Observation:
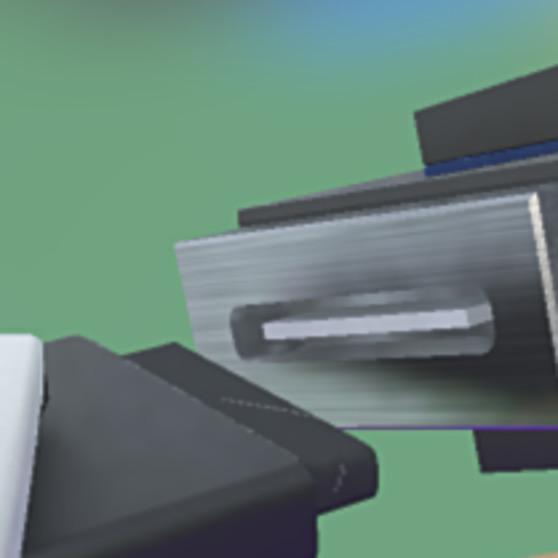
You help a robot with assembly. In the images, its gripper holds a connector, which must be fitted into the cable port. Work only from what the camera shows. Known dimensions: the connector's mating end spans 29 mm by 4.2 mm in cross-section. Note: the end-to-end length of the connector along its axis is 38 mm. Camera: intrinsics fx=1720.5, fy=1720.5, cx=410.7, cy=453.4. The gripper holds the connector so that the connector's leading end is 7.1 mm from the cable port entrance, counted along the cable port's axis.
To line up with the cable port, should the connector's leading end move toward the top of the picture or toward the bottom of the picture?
Up
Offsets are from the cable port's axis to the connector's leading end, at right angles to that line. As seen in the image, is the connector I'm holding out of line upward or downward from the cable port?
downward
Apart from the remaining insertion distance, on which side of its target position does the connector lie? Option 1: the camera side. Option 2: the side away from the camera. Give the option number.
2
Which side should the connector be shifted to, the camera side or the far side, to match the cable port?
The camera side, 3.7 mm.
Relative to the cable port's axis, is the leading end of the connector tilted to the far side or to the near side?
Near side
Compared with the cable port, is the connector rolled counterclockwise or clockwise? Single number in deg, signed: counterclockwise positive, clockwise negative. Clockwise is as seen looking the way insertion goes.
-16
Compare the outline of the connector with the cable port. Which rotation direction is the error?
Clockwise
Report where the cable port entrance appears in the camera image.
(351, 327)
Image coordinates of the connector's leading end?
(268, 413)
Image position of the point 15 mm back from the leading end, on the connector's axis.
(87, 466)
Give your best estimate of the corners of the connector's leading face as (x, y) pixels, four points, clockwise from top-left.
(171, 337), (379, 447), (382, 502), (176, 385)
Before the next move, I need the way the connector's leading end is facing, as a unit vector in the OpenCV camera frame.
[0.81, -0.26, 0.53]
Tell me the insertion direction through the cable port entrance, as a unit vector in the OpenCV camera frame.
[0.71, -0.26, 0.66]
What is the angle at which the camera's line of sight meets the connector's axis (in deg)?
62°
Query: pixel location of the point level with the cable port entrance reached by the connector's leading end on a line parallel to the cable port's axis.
(338, 390)
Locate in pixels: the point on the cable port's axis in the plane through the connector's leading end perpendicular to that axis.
(280, 348)
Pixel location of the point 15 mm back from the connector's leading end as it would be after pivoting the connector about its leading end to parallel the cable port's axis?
(103, 467)
